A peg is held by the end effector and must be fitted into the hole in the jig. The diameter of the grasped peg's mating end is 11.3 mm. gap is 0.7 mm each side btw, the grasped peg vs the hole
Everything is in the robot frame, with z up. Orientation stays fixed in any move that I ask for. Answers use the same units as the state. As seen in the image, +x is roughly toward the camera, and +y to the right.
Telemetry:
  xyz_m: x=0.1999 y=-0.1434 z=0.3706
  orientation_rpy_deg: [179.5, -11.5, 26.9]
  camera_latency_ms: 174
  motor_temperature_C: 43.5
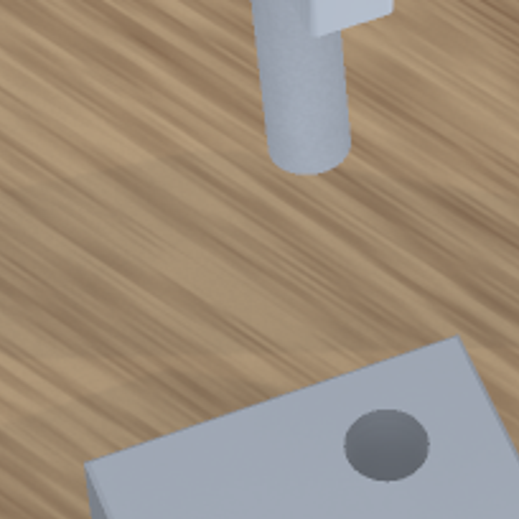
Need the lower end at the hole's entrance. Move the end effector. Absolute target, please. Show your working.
Now at x=0.1999 y=-0.1434 z=0.3706
Move by x=0.0081 y=0.0112 z=-0.0605
x: 0.1999 + 0.0081 = 0.2080
y: -0.1434 + 0.0112 = -0.1322
z: 0.3706 - 0.0605 = 0.3101
Final answer: x=0.2080 y=-0.1322 z=0.3101
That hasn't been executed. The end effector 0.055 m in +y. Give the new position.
x=0.1999 y=-0.0884 z=0.3706
